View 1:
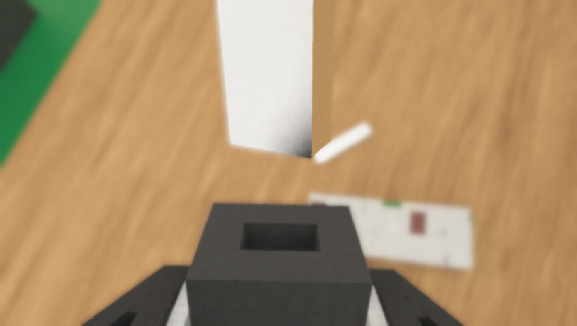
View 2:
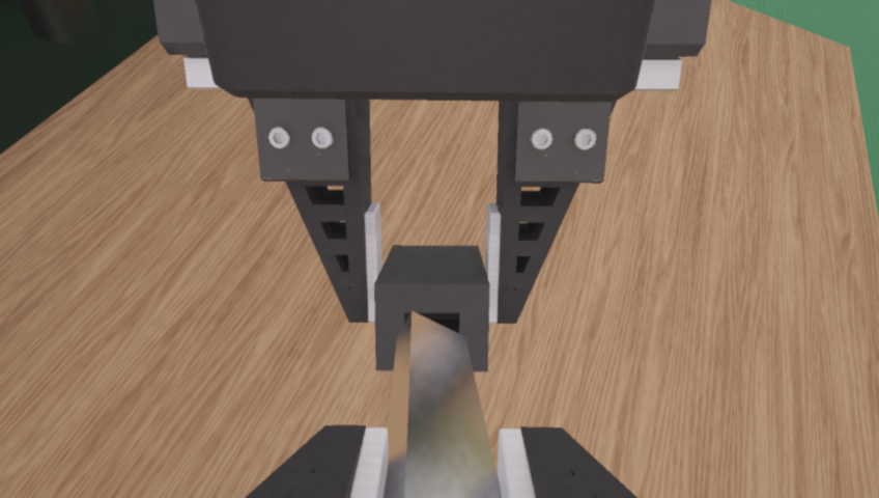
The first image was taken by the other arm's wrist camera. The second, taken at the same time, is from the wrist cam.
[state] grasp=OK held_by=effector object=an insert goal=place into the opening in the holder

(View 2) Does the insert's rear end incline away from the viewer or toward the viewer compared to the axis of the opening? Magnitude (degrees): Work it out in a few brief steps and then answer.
If it were straight, the insert would be seen about 21° from end-on
It's seen about 20° from end-on
Its rear end leans 21 - 20 = 1° toward the viewer, so its tip points away from the viewer
Answer: toward, 1°
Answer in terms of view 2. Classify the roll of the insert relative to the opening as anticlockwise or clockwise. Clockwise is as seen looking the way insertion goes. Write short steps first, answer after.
Across its tip, its midline runs from [404, 325] to [457, 350]
Matched to the opening, that would run from [401, 338] to [460, 337]
So it's rolled about 27° clockwise
Answer: clockwise
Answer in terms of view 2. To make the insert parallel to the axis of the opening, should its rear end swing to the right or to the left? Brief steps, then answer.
Tip at [431, 338]
30 mm back along its center line: [436, 422]
If it were straight, that would be at [425, 424]
The difference has a component of 11.2 px to the right
At about 8.05 px/mm, that's 11.2 / 8.05 = 1.4 mm
Its rear end leans asin(1.4 / 30) = 3° that way, so its tip points to the left
Answer: left
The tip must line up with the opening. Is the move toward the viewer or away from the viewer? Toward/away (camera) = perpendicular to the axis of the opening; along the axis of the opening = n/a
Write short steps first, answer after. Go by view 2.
View 2: tip at [431, 338], opening at [431, 328]
View 1: tip at [280, 142], opening at [280, 236]
Let g be the gap along the axis, d the offset away from view 2's camera, and s the offset to the right in view 2
s ≈ 0.0 mm
In view 2 it looks 1.7 mm out along the axis: 0.34 g + 0.94 d = 1.7
In view 1 it looks 11.1 mm out along the axis: 0.81 g + 0.59 d + 0.04 s = 11.1
Solving: g = 16.8 mm, d = -4.3 mm
Answer: away
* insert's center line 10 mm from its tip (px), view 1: [278, 57]
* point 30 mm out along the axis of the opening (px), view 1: [285, 22]
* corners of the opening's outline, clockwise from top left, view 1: [244, 222], [317, 224], [320, 251], [239, 249]
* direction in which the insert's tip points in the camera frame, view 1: [0.02, 0.91, 0.42]
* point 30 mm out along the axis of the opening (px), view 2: [427, 394]
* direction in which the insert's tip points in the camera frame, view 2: [-0.04, -0.19, 0.98]
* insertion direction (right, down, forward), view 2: [0.01, -0.20, 0.98]
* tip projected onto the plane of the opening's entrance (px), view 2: [433, 309]
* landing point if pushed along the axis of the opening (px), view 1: [278, 254]
